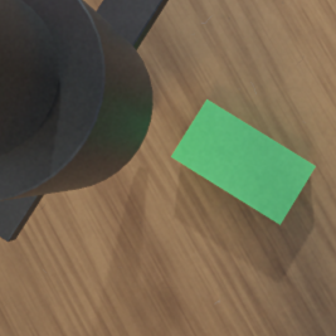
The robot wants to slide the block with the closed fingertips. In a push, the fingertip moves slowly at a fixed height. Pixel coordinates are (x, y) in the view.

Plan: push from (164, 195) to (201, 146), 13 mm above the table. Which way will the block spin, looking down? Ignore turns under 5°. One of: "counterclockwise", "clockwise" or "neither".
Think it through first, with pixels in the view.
In the view, it goes mostly up.
The center of mass is at (244, 161).
The push's line passes left of the center of mass.
Pushing up, left of the center of mass, turns it clockwise.
Answer: clockwise
